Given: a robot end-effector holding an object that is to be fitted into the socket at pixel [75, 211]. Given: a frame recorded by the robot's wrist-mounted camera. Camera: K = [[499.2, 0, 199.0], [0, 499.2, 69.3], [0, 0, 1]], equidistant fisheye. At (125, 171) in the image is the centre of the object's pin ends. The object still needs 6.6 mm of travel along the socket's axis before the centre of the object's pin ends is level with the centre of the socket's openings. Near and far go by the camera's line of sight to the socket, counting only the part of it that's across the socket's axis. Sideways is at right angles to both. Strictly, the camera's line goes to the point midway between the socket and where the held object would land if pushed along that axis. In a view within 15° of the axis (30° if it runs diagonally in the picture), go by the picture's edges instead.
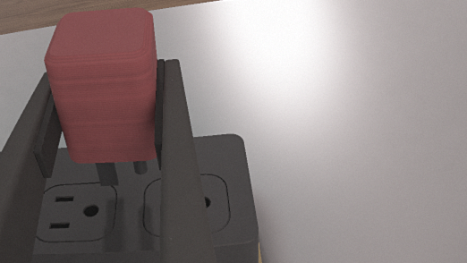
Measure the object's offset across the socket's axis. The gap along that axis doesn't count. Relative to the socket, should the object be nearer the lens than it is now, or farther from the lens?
Nearer
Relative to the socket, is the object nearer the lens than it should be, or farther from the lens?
Farther
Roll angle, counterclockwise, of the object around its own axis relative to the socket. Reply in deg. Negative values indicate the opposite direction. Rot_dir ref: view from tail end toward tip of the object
0
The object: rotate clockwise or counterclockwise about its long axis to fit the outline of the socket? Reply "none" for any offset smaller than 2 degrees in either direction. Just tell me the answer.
none
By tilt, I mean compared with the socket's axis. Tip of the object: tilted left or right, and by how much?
Left by 2°
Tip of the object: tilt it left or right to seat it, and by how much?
Right by 2°
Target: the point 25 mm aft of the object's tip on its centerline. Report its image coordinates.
(115, 119)
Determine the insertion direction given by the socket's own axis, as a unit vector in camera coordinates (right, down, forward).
[0.08, 0.82, 0.57]
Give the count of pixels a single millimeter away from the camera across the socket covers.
2.0
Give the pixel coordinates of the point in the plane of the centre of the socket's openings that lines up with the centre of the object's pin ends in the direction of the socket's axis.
(128, 183)
